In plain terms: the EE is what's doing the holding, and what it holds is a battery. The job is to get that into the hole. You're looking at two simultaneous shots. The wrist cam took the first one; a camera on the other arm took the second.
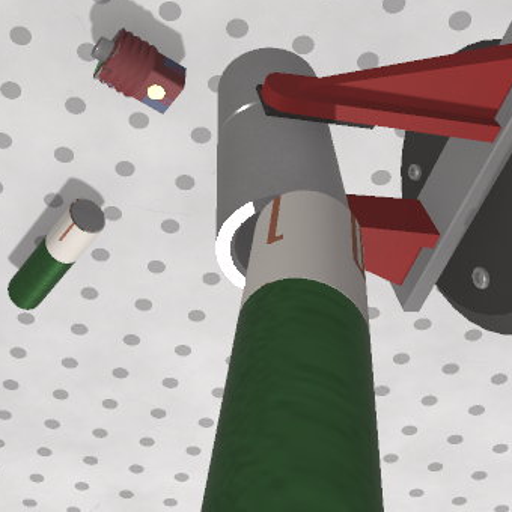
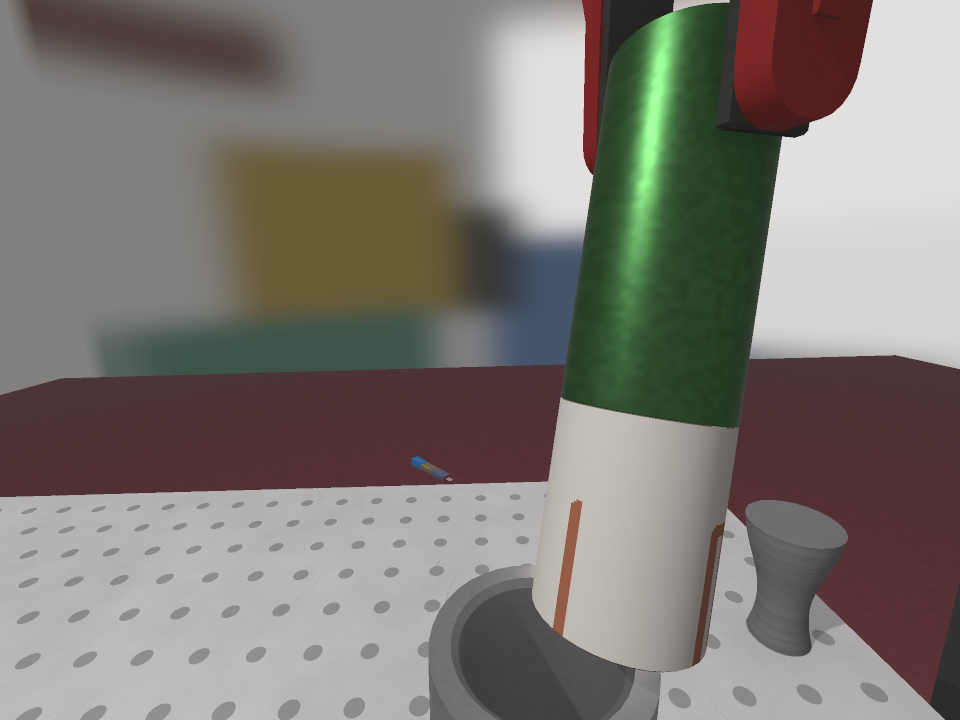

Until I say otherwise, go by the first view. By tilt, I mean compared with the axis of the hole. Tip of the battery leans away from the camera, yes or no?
Yes

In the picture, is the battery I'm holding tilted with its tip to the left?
No

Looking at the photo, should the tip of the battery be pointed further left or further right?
It should be pointed further left.

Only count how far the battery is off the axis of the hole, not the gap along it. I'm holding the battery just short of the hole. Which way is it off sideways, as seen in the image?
Right.

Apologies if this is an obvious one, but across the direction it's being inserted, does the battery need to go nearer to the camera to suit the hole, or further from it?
further
